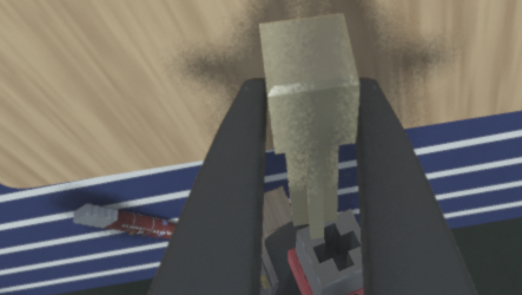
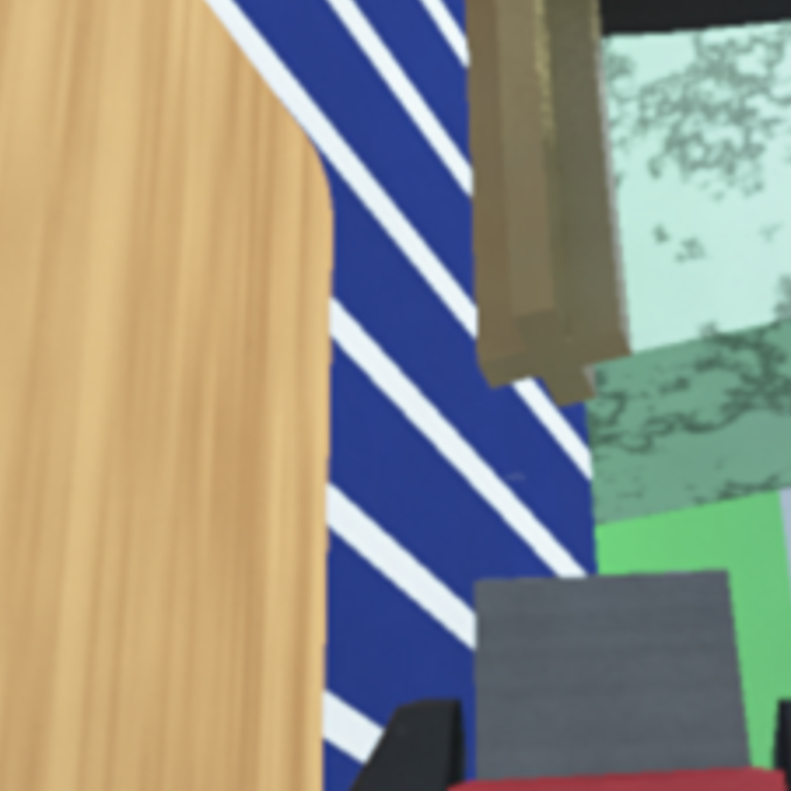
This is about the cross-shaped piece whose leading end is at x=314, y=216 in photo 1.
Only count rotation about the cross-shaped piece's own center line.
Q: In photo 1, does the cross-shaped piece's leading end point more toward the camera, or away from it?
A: away

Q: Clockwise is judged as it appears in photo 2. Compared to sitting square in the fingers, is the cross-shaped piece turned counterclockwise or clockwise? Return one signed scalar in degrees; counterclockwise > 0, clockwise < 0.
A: -8

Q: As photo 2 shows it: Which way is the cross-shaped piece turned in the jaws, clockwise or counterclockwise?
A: clockwise

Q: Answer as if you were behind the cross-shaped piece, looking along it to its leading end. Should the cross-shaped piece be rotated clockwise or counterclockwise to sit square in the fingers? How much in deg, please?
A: clockwise, 8 degrees
